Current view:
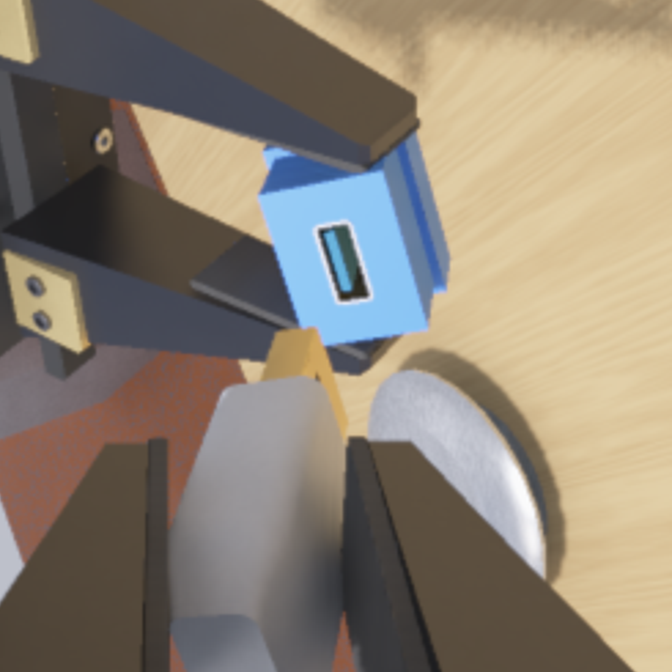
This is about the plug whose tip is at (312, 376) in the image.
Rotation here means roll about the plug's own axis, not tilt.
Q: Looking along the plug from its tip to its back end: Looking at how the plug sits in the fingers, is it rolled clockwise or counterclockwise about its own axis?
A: Clockwise
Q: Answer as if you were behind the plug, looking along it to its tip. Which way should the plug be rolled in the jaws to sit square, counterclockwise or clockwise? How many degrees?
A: Clockwise, 19°
